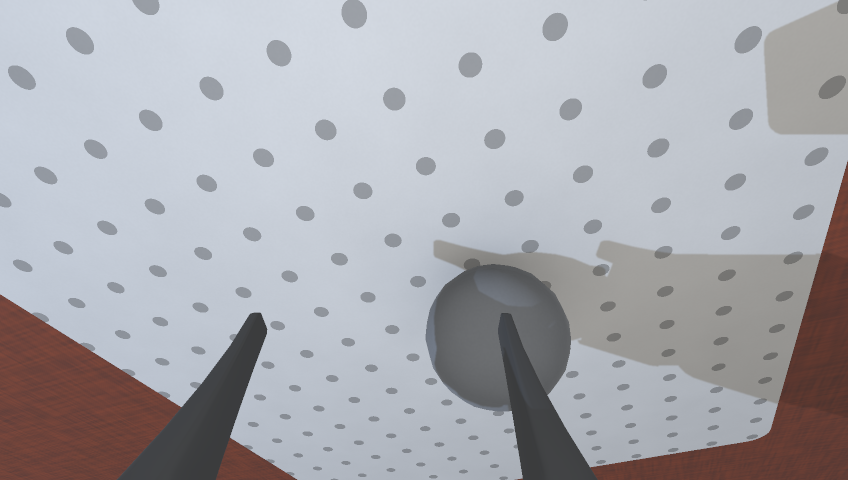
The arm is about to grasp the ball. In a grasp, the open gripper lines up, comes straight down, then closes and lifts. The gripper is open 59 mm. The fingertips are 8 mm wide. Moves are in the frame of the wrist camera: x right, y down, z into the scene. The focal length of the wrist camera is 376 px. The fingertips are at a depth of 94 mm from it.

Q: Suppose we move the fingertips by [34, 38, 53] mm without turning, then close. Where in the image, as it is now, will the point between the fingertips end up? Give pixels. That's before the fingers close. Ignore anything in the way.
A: [484, 389]

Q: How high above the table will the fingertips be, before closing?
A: 34 mm

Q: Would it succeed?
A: No

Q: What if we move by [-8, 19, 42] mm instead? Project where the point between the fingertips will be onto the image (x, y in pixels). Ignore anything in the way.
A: [372, 349]

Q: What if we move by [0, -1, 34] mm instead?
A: [392, 297]
